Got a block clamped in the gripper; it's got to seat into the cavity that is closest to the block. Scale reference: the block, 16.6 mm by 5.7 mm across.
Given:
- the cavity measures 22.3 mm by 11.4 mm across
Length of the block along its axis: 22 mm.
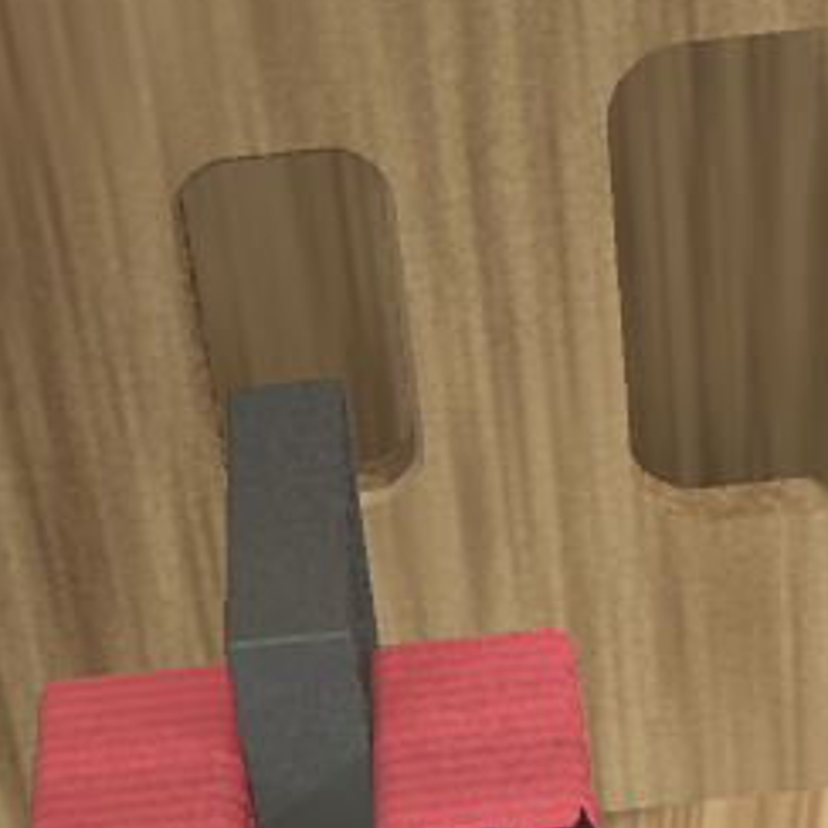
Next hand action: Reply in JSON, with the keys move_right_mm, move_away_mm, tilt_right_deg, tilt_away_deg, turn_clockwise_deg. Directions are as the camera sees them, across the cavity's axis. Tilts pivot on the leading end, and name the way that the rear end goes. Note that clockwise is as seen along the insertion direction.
{"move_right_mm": 0.0, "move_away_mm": 1.7, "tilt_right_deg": 0, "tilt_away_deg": 0, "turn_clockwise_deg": 0}

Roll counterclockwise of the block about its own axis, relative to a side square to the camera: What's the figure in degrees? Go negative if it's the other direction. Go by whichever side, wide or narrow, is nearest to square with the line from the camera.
6.2
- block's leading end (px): (305, 520)
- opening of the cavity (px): (301, 338)
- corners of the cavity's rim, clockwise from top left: (171, 172), (379, 150), (421, 491), (229, 512)
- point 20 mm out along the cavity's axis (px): (306, 536)
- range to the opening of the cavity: 17.4 cm
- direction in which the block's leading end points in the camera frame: [-0.07, -0.61, 0.79]
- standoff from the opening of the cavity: 2.10 cm
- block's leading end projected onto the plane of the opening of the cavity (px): (301, 312)
